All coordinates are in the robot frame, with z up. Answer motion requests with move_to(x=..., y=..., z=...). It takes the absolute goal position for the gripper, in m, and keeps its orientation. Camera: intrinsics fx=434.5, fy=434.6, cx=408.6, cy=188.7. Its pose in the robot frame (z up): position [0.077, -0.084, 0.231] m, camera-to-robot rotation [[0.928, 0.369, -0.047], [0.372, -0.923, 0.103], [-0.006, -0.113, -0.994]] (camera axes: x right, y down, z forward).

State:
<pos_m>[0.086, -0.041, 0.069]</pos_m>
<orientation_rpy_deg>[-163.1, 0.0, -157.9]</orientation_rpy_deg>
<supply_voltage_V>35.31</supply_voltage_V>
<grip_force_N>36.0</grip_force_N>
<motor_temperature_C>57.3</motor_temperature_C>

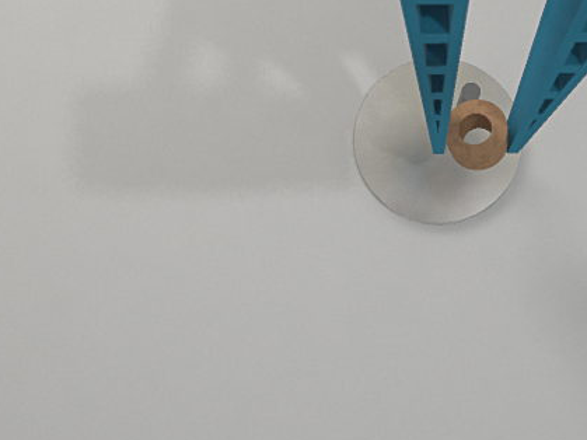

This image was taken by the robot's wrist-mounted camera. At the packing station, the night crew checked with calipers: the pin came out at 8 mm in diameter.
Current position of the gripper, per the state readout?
[0.086, -0.041, 0.069]
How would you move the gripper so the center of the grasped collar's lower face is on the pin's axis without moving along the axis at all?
move_to(x=0.076, y=-0.019, z=0.069)
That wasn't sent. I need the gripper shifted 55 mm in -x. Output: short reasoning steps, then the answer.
Now at [0.086, -0.041, 0.069]
Move by [-0.055, 0.000, 0.000]
x: 0.086 - 0.055 = 0.031
y: -0.041 + 0.000 = -0.041
z: 0.069 + 0.000 = 0.069
So: move_to(x=0.031, y=-0.041, z=0.069)
